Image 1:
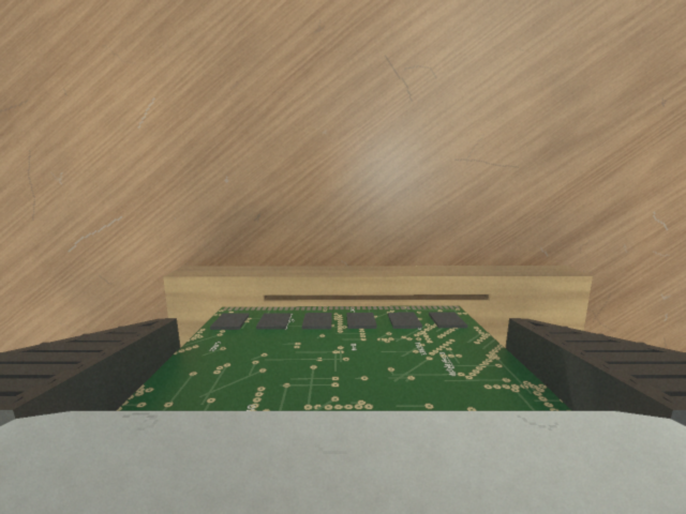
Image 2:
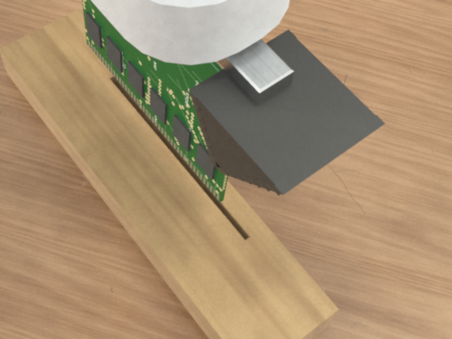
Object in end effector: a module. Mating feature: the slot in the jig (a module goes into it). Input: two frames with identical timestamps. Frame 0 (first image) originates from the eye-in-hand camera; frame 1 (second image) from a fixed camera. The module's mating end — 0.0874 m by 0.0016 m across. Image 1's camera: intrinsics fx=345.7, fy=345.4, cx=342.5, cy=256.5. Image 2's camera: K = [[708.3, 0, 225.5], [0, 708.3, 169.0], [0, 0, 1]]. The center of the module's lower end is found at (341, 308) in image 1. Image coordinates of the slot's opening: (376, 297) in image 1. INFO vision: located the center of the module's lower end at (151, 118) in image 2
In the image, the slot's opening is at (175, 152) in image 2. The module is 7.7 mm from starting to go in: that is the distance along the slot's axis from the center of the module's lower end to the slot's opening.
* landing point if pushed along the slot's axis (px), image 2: (151, 129)
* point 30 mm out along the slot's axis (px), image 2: (175, 107)
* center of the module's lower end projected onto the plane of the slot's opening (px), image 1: (341, 300)
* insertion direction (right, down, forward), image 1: [-0.01, -0.22, 0.97]

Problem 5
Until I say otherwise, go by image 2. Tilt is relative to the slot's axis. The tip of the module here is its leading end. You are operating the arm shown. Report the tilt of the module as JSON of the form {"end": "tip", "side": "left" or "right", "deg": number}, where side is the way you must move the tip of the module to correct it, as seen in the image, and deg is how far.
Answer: {"end": "tip", "side": "right", "deg": 2}

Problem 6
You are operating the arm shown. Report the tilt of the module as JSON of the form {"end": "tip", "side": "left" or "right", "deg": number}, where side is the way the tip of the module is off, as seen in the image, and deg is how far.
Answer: {"end": "tip", "side": "left", "deg": 2}
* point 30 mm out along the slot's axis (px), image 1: (386, 330)
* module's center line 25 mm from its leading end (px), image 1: (342, 335)
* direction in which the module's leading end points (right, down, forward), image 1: [-0.02, -0.18, 0.98]

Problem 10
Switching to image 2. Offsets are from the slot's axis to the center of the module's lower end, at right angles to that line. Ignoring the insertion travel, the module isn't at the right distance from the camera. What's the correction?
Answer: Bring it closer to the camera.
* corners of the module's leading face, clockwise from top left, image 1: (227, 306), (453, 305), (453, 309), (228, 310)

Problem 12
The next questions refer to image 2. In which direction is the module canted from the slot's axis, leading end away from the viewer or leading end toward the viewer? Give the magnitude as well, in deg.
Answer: toward, 1°
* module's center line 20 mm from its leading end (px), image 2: (151, 85)
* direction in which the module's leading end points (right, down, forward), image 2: [-0.10, 0.51, 0.85]

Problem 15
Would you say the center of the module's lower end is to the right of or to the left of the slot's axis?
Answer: left

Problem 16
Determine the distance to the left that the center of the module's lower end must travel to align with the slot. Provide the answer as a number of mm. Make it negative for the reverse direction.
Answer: -8.8

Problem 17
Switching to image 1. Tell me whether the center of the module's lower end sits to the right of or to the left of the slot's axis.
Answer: left
